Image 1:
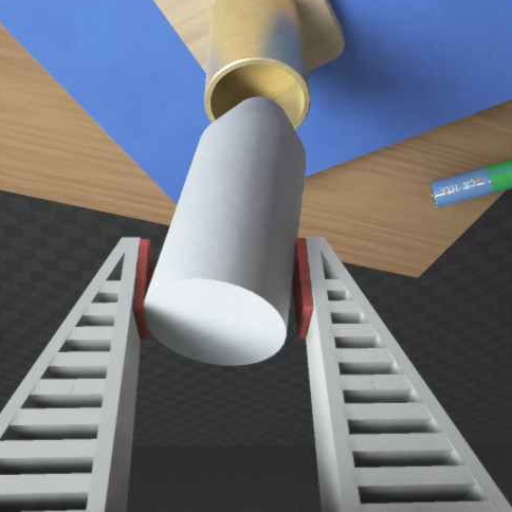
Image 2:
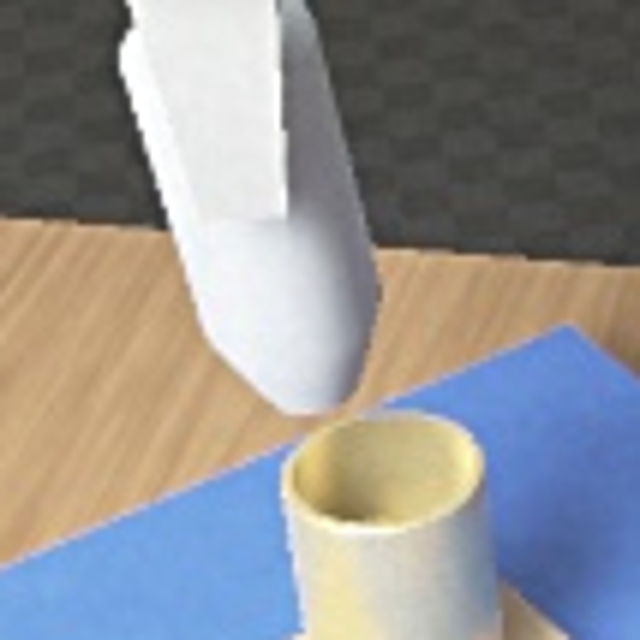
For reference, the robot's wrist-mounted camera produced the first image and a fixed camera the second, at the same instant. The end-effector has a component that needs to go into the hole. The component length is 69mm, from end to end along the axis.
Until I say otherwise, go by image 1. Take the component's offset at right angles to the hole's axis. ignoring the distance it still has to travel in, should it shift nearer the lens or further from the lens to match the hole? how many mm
further from the lens, 9 mm

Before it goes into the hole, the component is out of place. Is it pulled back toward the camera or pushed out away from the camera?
Pulled back

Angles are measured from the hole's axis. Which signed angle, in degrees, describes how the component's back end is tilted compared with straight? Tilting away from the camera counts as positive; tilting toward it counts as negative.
-5°

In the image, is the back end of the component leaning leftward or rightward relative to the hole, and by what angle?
Leftward, 8°

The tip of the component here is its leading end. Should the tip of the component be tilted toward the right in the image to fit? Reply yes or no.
no

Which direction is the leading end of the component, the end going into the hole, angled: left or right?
right

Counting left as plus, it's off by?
-1 mm
